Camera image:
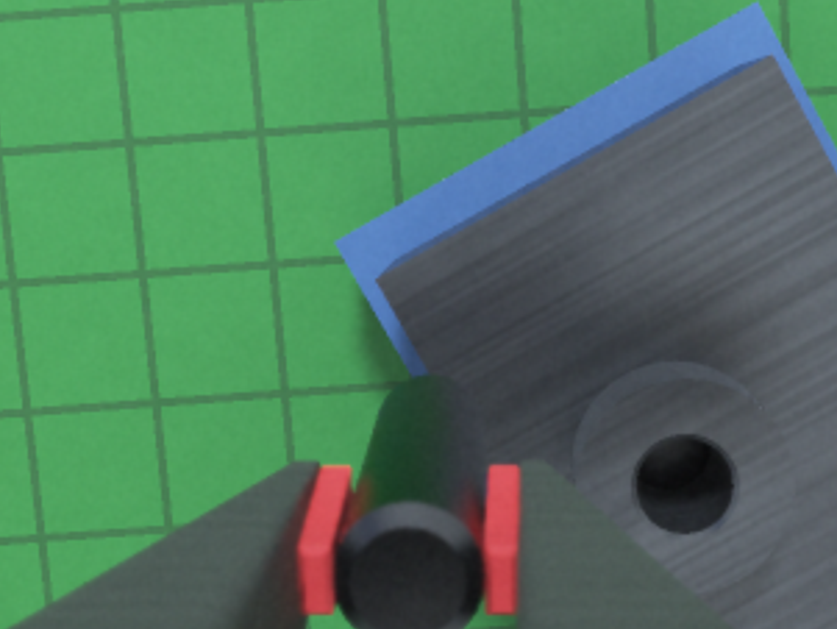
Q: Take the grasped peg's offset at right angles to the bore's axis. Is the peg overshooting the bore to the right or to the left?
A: left
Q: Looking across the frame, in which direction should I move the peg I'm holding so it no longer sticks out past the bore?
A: To the right.
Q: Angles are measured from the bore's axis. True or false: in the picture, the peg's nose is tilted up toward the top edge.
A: True
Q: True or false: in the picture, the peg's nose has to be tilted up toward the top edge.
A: False
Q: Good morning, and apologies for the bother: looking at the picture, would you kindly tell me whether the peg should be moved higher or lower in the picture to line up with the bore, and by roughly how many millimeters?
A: Lower, by 12 mm
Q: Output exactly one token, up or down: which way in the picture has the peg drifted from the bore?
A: up
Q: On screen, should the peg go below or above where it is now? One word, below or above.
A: below
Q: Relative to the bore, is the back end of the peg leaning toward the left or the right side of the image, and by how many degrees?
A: Toward the right side, 2 degrees
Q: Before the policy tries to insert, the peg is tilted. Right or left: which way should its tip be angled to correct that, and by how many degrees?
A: Right, 2 degrees
